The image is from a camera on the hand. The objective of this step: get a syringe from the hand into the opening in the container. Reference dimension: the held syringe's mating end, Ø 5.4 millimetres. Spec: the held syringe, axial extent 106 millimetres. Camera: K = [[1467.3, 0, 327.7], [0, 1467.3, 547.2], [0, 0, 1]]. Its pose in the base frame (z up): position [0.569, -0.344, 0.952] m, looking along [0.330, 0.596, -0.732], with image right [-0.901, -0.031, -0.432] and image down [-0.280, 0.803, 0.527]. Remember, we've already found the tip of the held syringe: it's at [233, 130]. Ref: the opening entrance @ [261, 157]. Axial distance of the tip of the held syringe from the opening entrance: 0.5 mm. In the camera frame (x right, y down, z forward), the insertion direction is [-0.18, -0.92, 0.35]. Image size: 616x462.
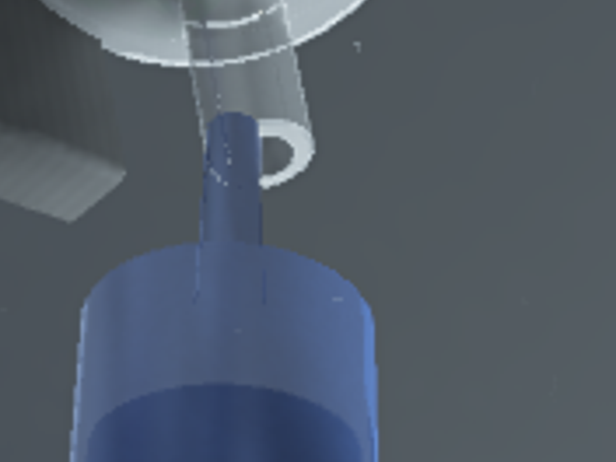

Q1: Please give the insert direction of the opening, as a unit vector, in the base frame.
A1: [0.53, -0.52, -0.67]

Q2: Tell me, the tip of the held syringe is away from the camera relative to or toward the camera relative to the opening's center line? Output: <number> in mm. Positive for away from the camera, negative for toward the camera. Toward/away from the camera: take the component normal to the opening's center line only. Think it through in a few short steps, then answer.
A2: Leading end at [233, 130], opening at [261, 157]
Gap along the axis ≈ 0.5 mm
Pushed straight in, it lands at [232, 125]
Its miss has a component of 37.4 px toward the camera
Scale that way ≈ 7.27 px/mm
Offset = 37.4 / 7.27 = 5.1 mm
Answer: -5.1

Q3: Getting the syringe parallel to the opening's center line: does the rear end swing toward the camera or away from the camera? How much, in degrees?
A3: away, 6 degrees

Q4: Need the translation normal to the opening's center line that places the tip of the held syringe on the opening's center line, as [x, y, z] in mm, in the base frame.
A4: [-0.8, 4.0, -3.7]
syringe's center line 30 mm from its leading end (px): [225, 440]
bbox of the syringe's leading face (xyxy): [207, 111, 259, 148]
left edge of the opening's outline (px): [228, 164]
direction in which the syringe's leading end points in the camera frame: [-0.01, -0.89, 0.45]
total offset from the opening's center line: 5.5 mm
